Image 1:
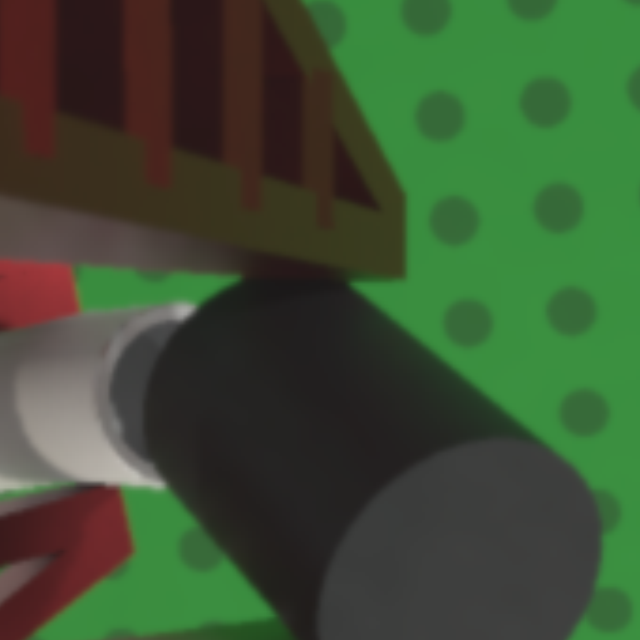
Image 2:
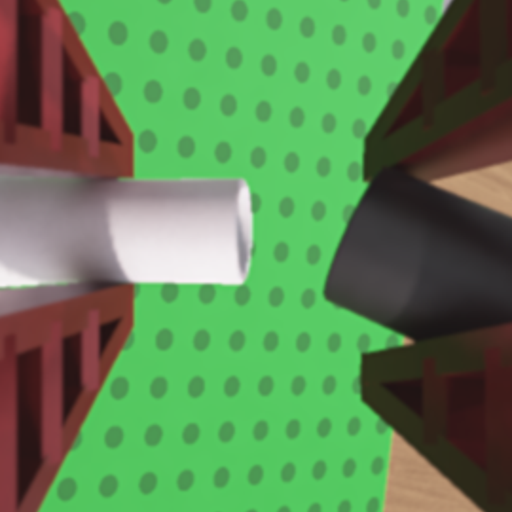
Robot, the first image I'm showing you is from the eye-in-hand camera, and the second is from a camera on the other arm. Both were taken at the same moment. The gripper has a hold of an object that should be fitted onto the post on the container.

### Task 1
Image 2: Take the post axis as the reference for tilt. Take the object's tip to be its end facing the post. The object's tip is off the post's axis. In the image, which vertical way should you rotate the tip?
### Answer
Down
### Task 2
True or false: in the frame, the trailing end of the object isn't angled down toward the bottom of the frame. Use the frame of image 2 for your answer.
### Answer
False
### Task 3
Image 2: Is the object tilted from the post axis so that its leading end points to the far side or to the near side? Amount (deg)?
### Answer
Far side, 5 degrees
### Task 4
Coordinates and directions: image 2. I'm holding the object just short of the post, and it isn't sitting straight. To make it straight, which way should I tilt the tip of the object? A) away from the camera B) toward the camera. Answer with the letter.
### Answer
B
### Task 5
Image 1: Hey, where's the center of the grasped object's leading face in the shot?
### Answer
(269, 394)
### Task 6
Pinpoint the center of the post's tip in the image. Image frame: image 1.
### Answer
(179, 395)
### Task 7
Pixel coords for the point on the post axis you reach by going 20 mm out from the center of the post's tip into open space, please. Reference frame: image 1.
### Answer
(327, 393)
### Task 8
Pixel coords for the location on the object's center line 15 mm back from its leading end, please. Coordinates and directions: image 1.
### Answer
(386, 509)
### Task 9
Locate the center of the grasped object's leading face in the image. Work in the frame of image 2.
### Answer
(354, 232)
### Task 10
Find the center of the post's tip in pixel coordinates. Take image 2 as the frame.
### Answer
(243, 230)
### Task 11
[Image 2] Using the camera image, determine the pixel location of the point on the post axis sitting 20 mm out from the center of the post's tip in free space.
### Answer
(432, 231)
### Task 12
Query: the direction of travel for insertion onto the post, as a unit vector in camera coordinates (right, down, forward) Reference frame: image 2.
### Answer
[-0.96, 0.00, 0.29]
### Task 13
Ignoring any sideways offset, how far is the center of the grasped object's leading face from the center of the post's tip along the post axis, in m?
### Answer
0.012 m
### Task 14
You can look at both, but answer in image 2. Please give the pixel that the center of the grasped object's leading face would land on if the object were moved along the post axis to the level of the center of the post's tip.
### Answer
(244, 231)
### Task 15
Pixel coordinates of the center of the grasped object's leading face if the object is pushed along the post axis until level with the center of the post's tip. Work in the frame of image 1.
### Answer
(185, 395)
